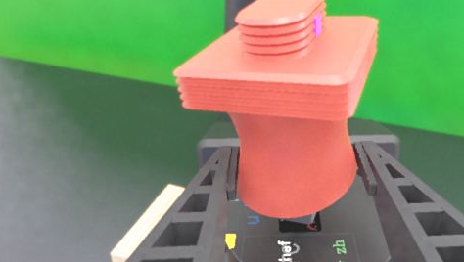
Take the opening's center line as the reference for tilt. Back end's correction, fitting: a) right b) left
a

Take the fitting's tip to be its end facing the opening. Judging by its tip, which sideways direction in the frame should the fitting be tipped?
Left

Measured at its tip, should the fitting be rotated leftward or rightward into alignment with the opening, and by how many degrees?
Leftward, 4°

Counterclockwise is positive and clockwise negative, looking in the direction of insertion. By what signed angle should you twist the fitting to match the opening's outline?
+20°

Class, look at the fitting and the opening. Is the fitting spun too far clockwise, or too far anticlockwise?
clockwise

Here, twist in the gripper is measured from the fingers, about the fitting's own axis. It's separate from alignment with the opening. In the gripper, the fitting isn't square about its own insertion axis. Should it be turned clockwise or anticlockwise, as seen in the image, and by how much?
anticlockwise, 21°

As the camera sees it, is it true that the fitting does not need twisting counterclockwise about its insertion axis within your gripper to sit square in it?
No

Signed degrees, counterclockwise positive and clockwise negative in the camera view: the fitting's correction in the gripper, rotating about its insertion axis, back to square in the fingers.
21°

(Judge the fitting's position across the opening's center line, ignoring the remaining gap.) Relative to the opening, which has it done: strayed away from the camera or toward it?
toward

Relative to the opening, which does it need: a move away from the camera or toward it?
away

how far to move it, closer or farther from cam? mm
farther, 3.1 mm
